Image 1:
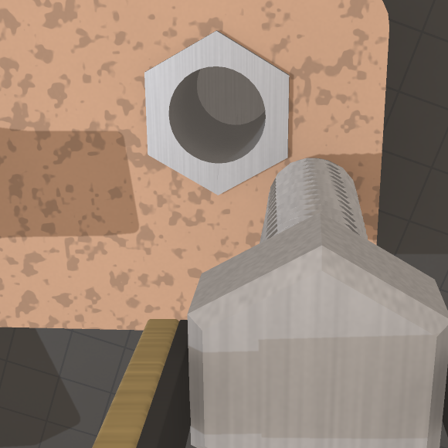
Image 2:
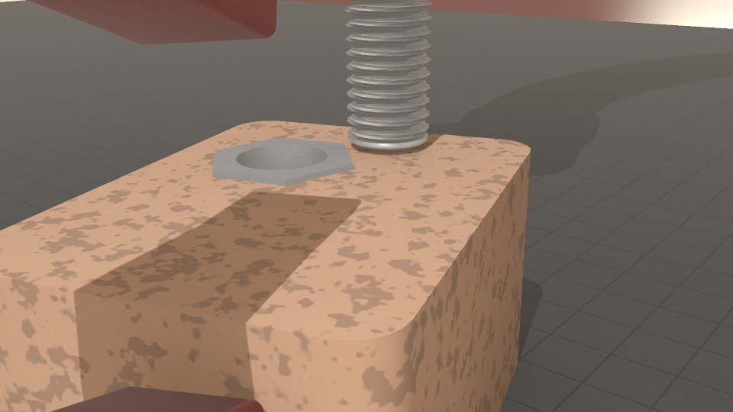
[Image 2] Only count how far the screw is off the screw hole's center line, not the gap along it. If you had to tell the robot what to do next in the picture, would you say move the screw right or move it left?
I'd say move it left.

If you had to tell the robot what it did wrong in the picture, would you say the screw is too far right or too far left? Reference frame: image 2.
I'd say it's too far right.

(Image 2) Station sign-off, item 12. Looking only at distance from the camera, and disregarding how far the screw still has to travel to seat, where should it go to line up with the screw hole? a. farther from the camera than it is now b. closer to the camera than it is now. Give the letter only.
b
